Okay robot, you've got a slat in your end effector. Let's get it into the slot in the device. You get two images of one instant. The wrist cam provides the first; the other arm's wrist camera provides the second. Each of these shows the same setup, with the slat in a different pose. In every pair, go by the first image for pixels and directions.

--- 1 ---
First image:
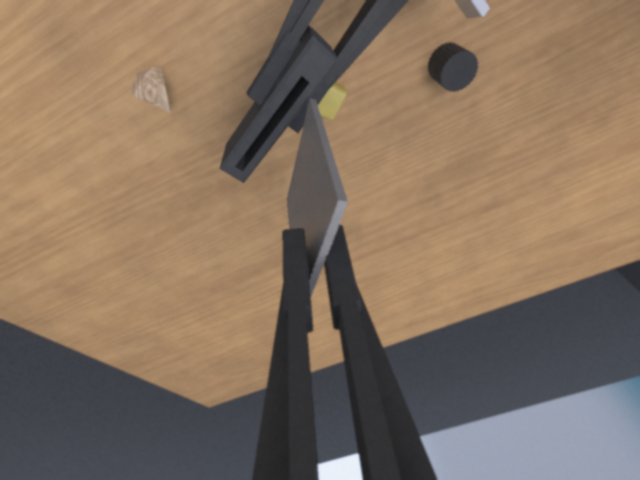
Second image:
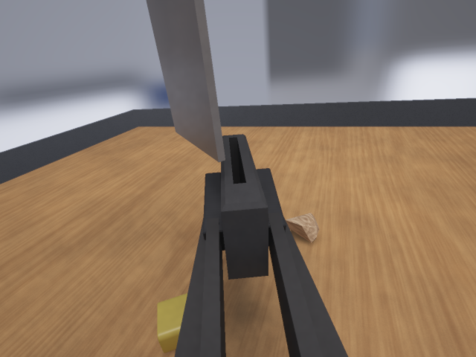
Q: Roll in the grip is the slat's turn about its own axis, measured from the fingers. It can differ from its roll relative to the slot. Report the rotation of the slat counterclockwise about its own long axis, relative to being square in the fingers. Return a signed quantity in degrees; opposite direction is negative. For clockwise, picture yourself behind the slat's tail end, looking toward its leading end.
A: -16.5

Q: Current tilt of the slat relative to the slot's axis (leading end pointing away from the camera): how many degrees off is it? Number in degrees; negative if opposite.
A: -1.4

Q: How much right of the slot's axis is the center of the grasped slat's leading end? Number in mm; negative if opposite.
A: 16.4
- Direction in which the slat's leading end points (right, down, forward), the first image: [-0.13, -0.68, 0.72]
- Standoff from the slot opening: 8.4 mm

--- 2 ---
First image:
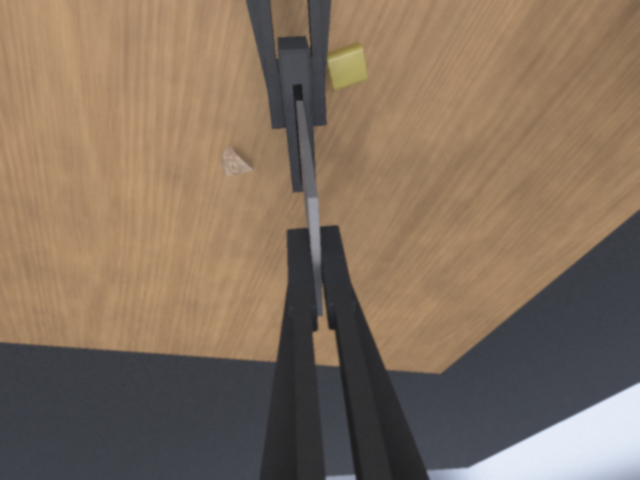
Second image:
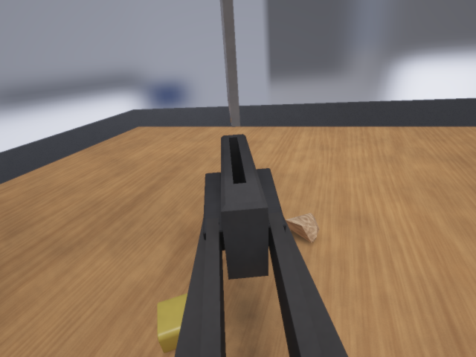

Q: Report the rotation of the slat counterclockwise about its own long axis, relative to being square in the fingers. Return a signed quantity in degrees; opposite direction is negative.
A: 0.0

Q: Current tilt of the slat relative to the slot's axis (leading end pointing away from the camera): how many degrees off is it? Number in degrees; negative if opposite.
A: 0.0

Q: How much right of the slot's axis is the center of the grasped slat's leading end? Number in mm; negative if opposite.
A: 0.0
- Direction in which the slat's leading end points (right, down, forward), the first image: [-0.10, -0.66, 0.74]
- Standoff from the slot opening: 23.6 mm

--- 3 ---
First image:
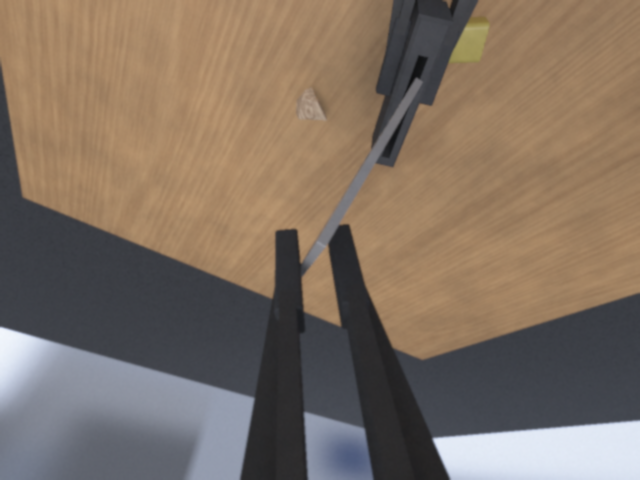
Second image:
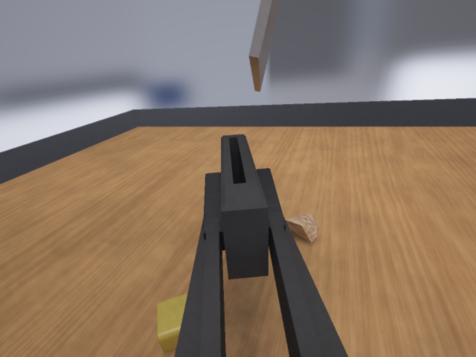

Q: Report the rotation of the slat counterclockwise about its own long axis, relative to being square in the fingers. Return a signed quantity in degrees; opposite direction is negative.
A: -15.3

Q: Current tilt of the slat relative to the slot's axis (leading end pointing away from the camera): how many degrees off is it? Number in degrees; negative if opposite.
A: -7.9

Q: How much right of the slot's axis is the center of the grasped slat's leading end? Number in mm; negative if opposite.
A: -7.5
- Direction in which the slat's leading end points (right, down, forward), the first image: [0.47, -0.78, 0.42]
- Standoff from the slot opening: 38.0 mm

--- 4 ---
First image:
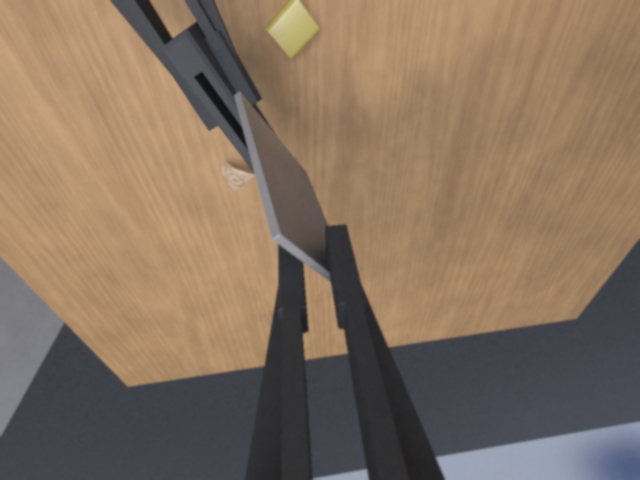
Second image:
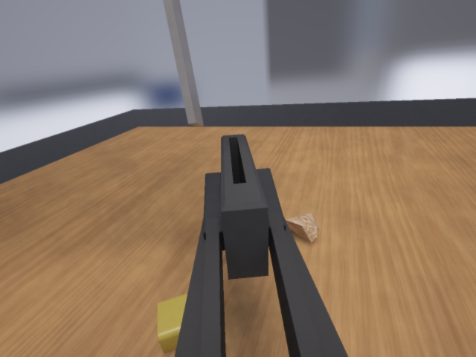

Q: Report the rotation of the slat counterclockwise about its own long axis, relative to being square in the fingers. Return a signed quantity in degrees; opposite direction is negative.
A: 27.5

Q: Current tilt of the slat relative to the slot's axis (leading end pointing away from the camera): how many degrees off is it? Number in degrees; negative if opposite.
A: -7.9

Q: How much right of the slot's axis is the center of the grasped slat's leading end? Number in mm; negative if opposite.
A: 20.8
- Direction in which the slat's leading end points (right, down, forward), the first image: [-0.29, -0.77, 0.58]
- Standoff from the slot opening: 15.4 mm
